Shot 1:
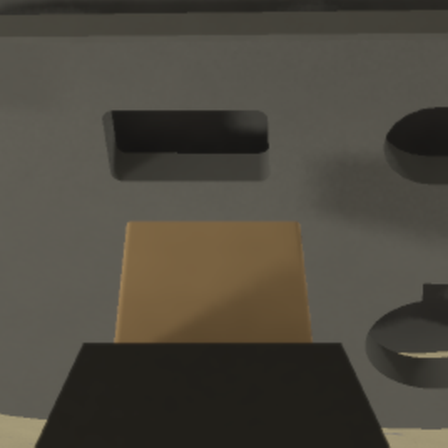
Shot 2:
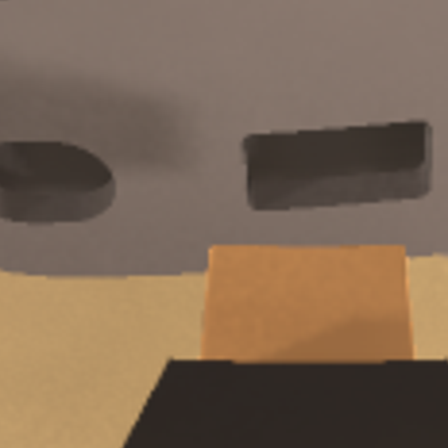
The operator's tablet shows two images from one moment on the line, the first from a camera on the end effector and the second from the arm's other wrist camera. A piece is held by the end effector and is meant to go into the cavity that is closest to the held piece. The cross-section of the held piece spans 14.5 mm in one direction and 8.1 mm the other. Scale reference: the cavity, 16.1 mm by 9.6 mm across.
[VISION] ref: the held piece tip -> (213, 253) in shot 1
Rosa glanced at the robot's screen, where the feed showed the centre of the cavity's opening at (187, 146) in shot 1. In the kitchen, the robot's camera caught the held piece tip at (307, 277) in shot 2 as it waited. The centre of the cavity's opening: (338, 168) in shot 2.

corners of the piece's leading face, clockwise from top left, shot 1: (126, 220), (300, 220), (296, 284), (130, 284)
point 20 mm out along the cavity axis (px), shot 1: (166, 343)
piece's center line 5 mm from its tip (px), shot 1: (213, 306)
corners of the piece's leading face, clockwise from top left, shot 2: (209, 243), (406, 243), (399, 306), (215, 306)
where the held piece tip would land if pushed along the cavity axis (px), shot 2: (300, 171)
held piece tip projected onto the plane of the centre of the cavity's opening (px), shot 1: (219, 146)
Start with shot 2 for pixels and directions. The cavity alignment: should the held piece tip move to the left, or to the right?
right
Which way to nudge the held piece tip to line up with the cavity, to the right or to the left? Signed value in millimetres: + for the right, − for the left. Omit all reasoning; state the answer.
3
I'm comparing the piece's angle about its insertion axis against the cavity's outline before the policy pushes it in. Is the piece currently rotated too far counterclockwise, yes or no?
No.
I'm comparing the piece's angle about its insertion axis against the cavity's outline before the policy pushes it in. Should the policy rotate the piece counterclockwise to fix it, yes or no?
Yes.
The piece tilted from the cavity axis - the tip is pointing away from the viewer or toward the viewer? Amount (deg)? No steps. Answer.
toward, 1°
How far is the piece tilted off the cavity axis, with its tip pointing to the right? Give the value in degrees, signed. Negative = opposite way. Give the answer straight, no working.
3
